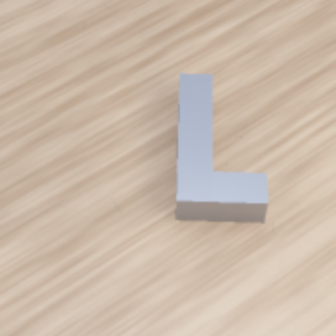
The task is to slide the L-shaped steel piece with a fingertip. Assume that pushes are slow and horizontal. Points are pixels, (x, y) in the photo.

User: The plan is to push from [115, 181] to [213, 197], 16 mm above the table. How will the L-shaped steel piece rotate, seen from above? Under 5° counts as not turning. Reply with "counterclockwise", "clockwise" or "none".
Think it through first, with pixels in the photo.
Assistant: In the photo, it goes mostly right.
The center of mass is at [205, 157].
The push's line passes below the center of mass.
Pushing right, below the center of mass, turns it counterclockwise.
Answer: counterclockwise
